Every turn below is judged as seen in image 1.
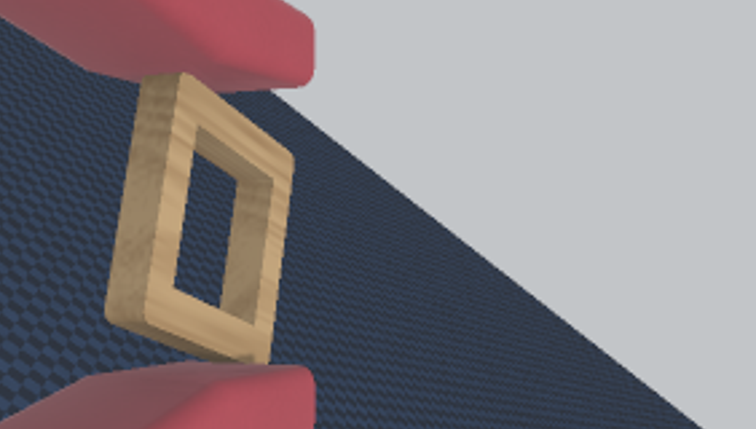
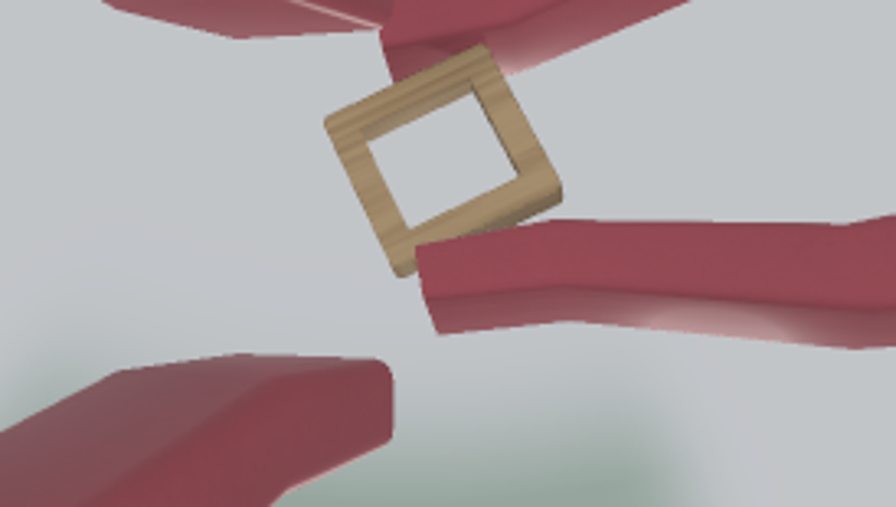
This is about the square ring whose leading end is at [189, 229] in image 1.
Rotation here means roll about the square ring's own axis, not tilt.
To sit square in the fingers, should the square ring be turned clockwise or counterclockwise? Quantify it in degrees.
15° counterclockwise
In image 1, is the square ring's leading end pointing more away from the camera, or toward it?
away
